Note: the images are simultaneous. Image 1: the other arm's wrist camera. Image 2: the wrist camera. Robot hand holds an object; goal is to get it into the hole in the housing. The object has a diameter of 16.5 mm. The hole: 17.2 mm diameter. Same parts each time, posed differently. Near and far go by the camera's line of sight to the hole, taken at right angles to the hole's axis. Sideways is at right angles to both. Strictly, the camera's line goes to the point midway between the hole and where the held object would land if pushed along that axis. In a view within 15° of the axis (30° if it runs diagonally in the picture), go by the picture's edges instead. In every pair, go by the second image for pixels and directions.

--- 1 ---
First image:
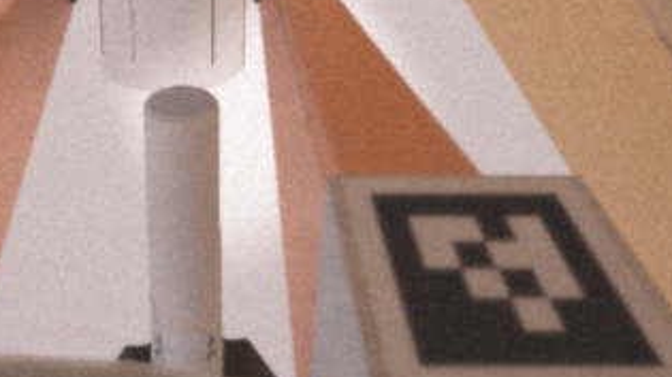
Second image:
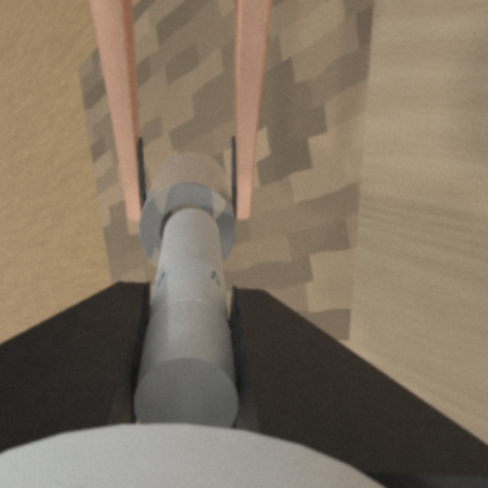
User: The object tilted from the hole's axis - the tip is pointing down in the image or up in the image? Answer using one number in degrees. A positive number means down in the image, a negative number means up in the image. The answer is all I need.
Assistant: 0
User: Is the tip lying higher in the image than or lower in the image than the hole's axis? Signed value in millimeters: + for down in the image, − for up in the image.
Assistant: -1.1
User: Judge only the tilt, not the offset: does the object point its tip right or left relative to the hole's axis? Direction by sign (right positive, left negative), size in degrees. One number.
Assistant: -1
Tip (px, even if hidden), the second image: [191, 234]
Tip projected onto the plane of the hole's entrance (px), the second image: [192, 227]

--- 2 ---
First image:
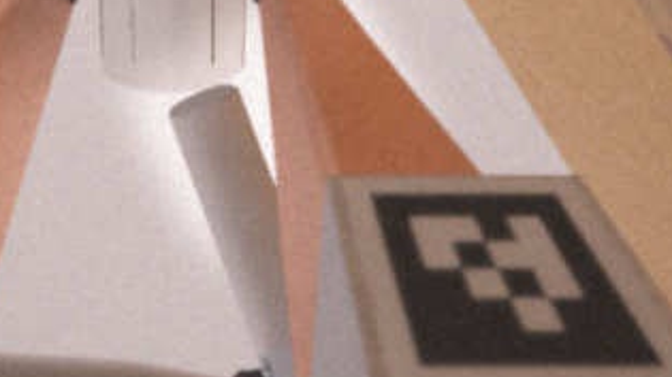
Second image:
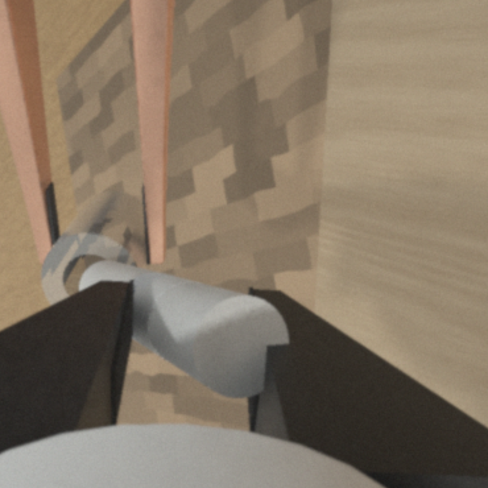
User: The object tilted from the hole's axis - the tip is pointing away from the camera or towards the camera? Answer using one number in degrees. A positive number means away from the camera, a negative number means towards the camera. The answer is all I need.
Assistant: +21
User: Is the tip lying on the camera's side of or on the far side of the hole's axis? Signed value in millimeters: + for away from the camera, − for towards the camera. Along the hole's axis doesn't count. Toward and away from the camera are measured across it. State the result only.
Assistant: -3.0
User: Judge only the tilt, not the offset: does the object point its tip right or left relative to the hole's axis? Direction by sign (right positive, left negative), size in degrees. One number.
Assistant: -12
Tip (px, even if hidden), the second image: [106, 287]
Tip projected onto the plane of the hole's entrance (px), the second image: [109, 279]

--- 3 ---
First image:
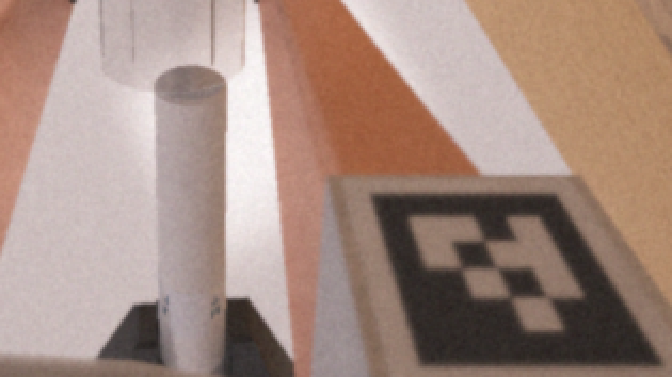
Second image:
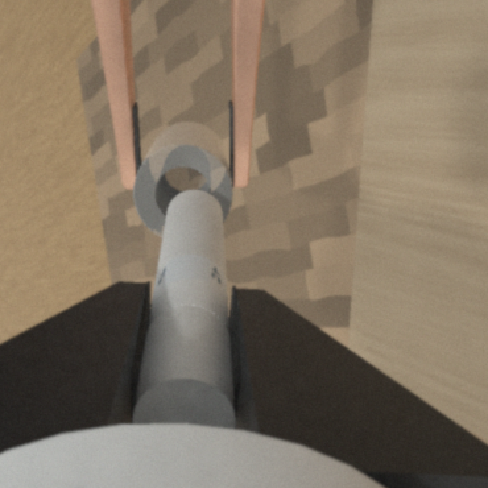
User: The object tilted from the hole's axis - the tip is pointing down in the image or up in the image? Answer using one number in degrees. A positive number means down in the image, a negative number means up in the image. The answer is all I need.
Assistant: -5
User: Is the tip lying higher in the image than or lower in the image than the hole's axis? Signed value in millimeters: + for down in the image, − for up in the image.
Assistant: +4.8
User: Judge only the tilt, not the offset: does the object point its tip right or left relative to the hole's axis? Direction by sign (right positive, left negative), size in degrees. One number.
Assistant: 0
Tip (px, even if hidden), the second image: [194, 215]
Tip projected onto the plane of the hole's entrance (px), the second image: [195, 210]

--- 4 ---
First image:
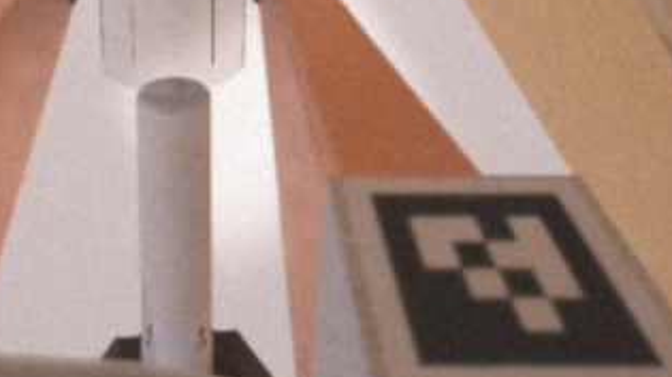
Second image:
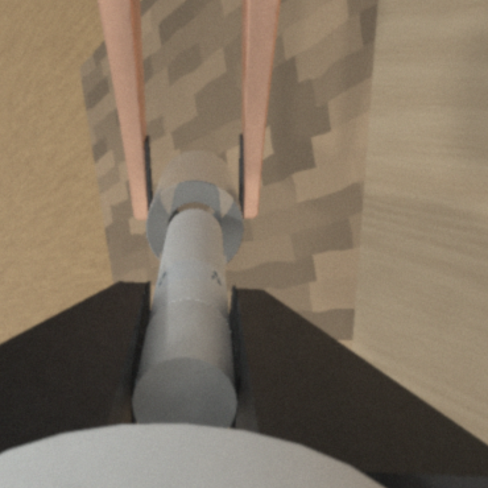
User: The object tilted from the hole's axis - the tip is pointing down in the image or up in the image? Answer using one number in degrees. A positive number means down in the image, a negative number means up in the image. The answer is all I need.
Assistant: 0
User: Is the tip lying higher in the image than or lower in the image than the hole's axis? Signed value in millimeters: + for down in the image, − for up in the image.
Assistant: 0.0
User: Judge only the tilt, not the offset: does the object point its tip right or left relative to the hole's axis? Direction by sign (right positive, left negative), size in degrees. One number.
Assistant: 0
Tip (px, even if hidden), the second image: [194, 235]
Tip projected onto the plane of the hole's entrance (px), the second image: [194, 229]

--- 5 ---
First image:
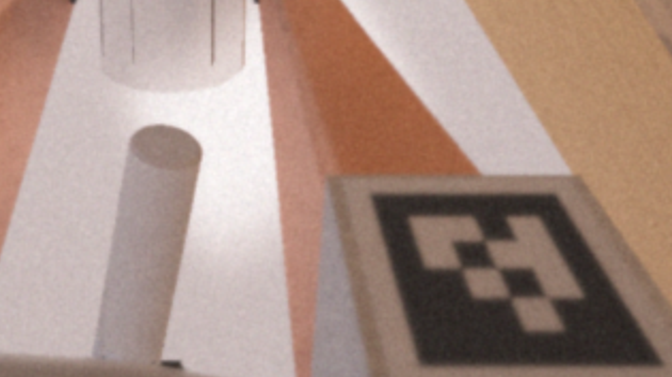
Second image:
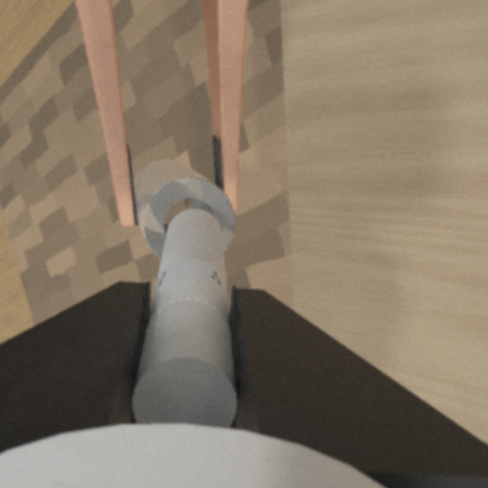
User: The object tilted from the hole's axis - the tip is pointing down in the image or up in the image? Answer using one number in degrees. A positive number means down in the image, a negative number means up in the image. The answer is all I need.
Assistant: -4
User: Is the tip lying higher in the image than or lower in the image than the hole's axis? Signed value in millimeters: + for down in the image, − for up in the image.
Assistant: -0.2
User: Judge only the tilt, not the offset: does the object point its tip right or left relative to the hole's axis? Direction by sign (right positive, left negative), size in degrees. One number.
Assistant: +10
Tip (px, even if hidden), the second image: [194, 235]
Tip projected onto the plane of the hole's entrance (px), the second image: [185, 223]
